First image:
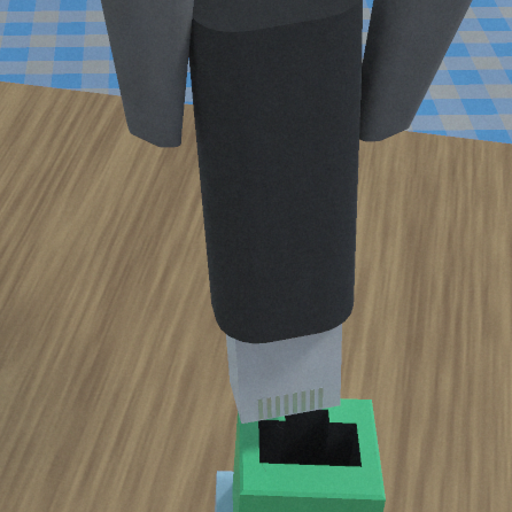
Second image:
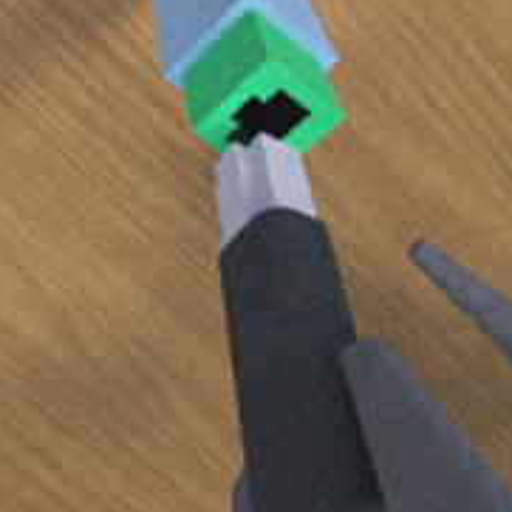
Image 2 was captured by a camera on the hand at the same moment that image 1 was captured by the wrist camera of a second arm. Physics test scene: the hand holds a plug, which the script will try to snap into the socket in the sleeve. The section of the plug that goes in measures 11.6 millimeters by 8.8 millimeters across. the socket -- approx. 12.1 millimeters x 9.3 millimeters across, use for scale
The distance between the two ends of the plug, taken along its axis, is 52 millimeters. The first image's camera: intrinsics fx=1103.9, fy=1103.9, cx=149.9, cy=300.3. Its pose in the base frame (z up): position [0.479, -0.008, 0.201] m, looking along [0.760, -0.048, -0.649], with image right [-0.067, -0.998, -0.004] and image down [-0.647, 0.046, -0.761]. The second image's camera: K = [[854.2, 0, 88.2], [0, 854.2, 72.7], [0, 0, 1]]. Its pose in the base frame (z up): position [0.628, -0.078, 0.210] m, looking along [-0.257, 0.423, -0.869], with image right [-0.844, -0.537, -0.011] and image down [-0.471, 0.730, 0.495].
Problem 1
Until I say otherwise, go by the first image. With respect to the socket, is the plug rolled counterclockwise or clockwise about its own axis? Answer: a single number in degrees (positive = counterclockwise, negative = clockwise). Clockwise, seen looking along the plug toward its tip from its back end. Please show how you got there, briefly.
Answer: Across its tip, its midline runs from [235, 403] to [332, 385]
Matched to the socket, that would run from [234, 396] to [334, 393]
So it's rolled about 12° counterclockwise
=> 12

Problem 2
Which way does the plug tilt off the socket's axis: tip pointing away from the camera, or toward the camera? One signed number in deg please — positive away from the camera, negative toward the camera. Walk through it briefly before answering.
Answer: Tip at [284, 394]
30 mm back along its center line: [278, 195]
If it were straight, that would be at [306, 182]
The difference has a component of 14.1 px toward the camera
At about 5.75 px/mm, that's 14.1 / 5.75 = 2.5 mm
Its back end leans asin(2.5 / 30) = 5° that way, so its tip points away from the camera
=> 5

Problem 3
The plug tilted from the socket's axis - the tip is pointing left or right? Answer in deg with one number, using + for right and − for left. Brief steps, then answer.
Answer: Tip at [284, 394]
30 mm back along its center line: [278, 195]
If it were straight, that would be at [306, 182]
The difference has a component of 26.3 px left
At about 10.17 px/mm, that's 26.3 / 10.17 = 2.6 mm
Its back end leans asin(2.6 / 30) = 5° that way, so its tip points right
=> 5

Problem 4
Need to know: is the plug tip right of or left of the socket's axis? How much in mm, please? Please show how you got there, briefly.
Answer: Tip at [284, 394], socket at [308, 442]
Gap along the axis ≈ 7.3 mm
Pushed straight in, it lands at [279, 437]
Its miss has a component of 29.8 px left
Scale that way ≈ 8.33 px/mm
Offset = 29.8 / 8.33 = 3.6 mm
=> Left, 3.6 mm
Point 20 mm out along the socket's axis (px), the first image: [325, 318]
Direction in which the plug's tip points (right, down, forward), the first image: [0.10, 0.71, 0.69]
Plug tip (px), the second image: [255, 166]
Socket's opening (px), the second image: [267, 126]
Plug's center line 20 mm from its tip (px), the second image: [277, 275]
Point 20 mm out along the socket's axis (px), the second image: [294, 209]
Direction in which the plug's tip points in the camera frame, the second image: [0.02, -0.59, 0.80]
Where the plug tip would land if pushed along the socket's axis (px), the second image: [248, 138]

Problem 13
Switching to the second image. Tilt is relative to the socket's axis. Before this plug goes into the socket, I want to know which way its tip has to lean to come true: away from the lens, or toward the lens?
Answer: Away from the lens

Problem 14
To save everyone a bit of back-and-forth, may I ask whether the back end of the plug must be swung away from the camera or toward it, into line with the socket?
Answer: Toward
